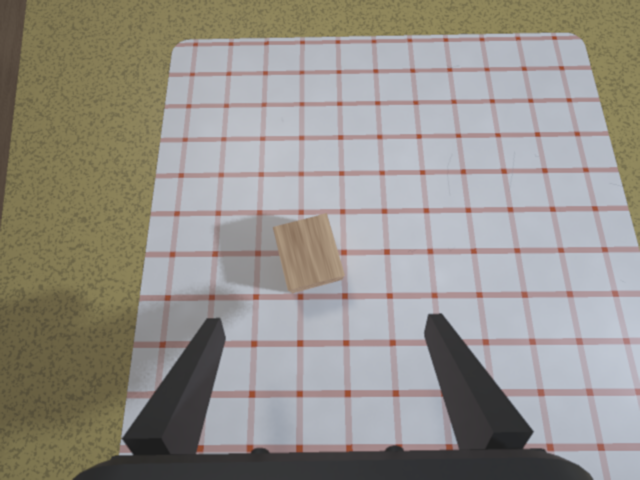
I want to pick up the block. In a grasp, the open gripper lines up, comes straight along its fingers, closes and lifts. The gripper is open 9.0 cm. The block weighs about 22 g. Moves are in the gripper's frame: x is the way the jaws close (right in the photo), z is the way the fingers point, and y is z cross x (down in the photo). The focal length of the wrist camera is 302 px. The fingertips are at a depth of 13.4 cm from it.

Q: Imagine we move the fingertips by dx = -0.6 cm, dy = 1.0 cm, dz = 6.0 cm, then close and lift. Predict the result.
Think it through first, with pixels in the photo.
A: Open fingertips: [242, 266] and [384, 263]
Their height above the table: 1.4 cm
Way in: clear.
The fingers overlap it by 2.1 cm from their tips.
Width at the pads: 3.7 cm
Once gripped, the pads press on it about 5° from head-on.
Weight: about 22 g
Center of mass: [309, 254]
The pads can hold that.
Answer: It's held firmly, and lifts cleanly.
